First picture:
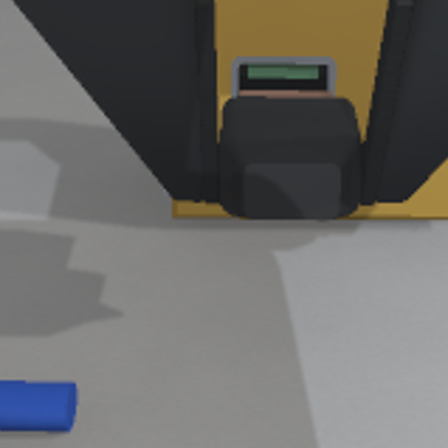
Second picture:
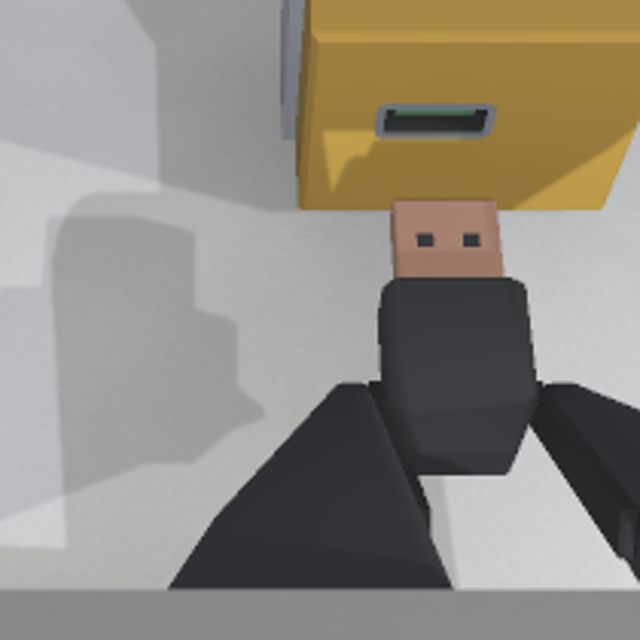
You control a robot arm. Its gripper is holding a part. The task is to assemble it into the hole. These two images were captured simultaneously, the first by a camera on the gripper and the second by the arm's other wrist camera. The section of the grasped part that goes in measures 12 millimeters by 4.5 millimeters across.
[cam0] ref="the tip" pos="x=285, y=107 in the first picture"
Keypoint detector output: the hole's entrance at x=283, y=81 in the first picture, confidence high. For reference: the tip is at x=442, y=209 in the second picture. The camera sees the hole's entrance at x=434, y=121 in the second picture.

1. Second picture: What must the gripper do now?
It's lined up and straight, so push it straight in.
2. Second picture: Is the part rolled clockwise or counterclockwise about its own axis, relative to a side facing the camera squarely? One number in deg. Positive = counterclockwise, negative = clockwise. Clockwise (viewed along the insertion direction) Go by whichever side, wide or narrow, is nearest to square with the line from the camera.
-10
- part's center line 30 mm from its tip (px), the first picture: x=291, y=184
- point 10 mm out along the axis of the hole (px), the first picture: x=285, y=101
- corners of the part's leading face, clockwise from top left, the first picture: x=238, y=90, x=332, y=90, x=331, y=125, x=238, y=124
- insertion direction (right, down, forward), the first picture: [0.01, -0.49, 0.87]
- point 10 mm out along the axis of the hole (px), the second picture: x=440, y=189
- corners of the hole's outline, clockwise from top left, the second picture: x=386, y=109, x=488, y=109, x=482, y=133, x=382, y=133
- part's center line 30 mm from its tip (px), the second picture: x=462, y=444
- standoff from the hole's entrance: 13 mm
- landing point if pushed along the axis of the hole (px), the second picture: x=434, y=121
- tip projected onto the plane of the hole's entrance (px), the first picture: x=283, y=81
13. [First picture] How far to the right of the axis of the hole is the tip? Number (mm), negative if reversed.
0
